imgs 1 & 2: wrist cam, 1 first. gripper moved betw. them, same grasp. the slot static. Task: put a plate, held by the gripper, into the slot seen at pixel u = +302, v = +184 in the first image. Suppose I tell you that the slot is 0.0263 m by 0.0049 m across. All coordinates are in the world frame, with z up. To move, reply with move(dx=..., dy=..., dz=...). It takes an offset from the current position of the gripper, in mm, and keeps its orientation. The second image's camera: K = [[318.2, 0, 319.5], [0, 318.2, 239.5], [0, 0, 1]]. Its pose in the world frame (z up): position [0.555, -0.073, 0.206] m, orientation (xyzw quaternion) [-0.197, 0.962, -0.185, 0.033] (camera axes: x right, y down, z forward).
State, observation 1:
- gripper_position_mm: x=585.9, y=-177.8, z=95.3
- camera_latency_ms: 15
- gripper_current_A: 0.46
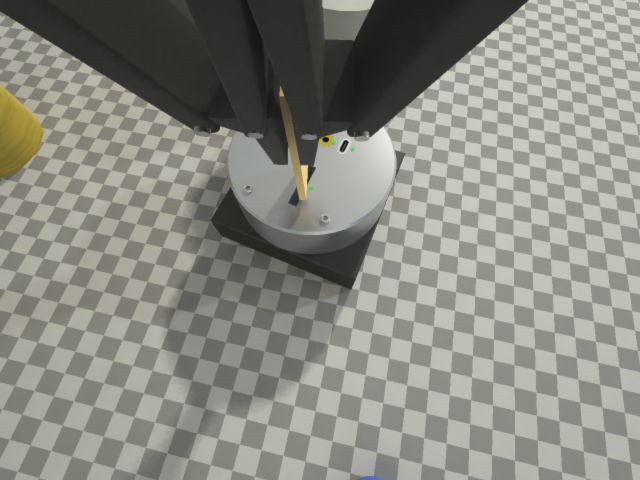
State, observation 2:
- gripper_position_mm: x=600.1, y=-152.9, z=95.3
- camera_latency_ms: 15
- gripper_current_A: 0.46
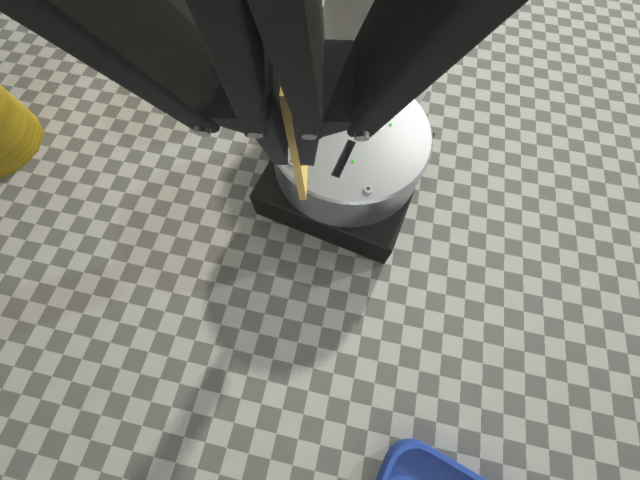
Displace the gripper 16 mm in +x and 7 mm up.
move(dx=16.0, dy=0.0, dz=7.0)
